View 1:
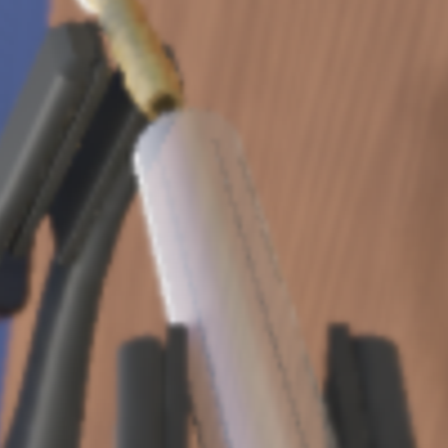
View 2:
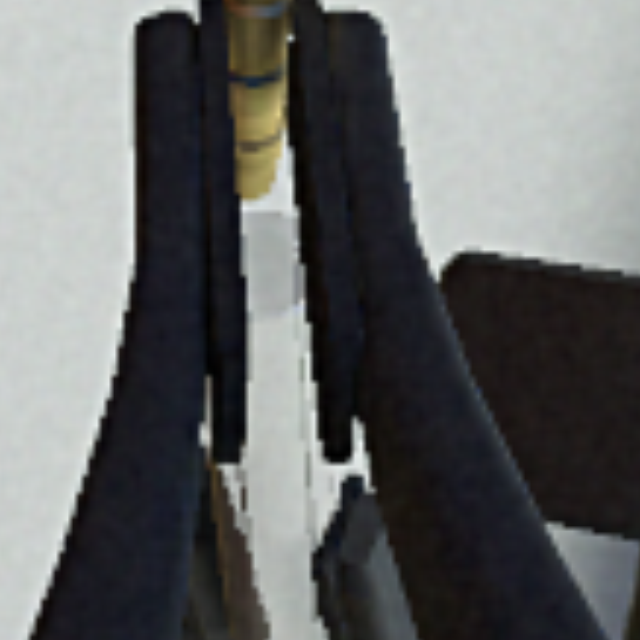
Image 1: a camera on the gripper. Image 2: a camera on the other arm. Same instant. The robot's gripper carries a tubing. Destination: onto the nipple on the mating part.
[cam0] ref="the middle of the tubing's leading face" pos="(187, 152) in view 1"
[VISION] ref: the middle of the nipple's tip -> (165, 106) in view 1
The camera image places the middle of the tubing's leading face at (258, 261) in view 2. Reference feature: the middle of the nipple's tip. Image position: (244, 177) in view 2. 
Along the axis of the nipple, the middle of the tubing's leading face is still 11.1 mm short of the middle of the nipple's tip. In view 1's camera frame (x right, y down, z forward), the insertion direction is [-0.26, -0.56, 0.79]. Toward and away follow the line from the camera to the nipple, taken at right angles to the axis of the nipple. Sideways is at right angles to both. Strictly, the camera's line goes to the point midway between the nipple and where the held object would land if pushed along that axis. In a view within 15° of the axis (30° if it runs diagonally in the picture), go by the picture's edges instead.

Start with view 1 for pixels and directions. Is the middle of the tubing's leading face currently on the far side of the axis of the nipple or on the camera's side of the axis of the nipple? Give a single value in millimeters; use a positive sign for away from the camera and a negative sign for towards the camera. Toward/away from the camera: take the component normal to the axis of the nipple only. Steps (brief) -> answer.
View 1: leading end at (187, 152), nipple at (165, 106)
View 2: leading end at (258, 261), nipple at (244, 177)
Let g be the gap along the axis, d the offset away from view 1's camera, and s the offset to the right in view 1
s ≈ 0.0 mm
In view 1 it looks 4.5 mm out along the axis: 0.56 g + 0.83 d = 4.5
In view 2 it looks 1.3 mm across the axis (right is positive): -0.62 d - 0.79 s = 1.3
Solving: g = 11.1 mm, d = -2.1 mm
=> -2.1

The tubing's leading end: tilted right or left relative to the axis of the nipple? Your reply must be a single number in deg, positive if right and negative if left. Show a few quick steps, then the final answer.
Leading end at (187, 152)
30 mm back along its center line: (248, 377)
If it were straight, that would be at (290, 364)
The difference has a component of 43.5 px left
At about 13.52 px/mm, that's 43.5 / 13.52 = 3.2 mm
Its rear end leans asin(3.2 / 30) = 6° that way, so its leading end points right
=> 6
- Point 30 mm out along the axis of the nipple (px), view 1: (256, 295)
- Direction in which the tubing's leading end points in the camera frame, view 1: [-0.15, -0.59, 0.79]
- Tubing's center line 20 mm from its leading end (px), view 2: (271, 437)
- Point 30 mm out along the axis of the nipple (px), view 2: (228, 434)
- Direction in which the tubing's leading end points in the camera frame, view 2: [-0.08, -0.75, -0.65]
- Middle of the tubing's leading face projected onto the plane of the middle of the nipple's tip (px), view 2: (265, 158)
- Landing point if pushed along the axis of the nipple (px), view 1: (157, 89)
